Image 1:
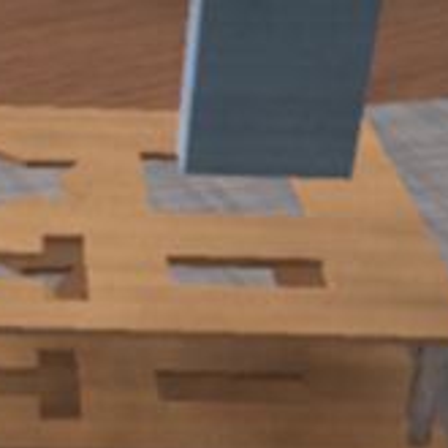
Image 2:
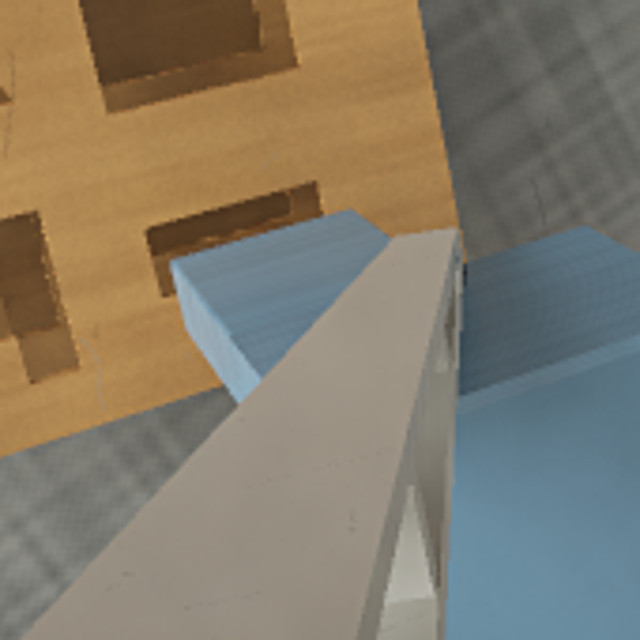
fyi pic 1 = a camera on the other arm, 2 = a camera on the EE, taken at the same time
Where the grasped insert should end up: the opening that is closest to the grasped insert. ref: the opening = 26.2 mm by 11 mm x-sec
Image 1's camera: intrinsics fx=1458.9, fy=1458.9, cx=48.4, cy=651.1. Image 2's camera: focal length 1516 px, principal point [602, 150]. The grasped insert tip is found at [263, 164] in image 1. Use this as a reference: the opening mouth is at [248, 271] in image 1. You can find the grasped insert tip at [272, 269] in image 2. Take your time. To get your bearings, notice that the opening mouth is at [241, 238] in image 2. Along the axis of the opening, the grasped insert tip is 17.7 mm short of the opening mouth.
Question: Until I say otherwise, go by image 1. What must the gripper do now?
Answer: It's lined up and straight, so guide it straight in.
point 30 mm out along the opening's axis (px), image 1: [274, 82]
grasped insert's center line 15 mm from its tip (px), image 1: [276, 64]
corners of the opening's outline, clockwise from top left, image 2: [143, 228], [318, 180], [333, 247], [161, 298]
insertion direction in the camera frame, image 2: [-0.45, -0.19, 0.87]
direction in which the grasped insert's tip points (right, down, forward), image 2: [-0.45, -0.19, 0.87]
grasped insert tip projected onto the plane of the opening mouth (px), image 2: [241, 238]
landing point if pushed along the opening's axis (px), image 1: [248, 271]

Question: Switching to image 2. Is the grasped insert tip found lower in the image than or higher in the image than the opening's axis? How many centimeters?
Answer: 0.0 cm
